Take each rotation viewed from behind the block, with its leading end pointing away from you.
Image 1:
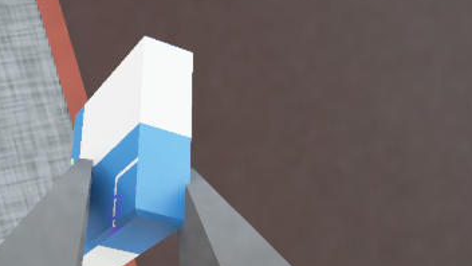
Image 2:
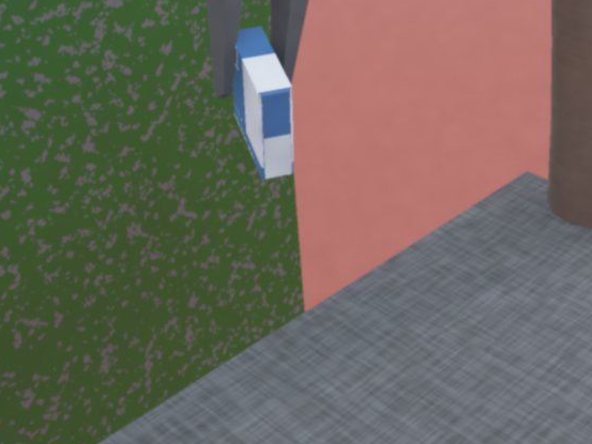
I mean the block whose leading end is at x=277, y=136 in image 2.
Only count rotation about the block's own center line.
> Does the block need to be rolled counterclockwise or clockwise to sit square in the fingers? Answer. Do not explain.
Counterclockwise
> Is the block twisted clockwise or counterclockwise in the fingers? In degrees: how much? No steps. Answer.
22 deg clockwise
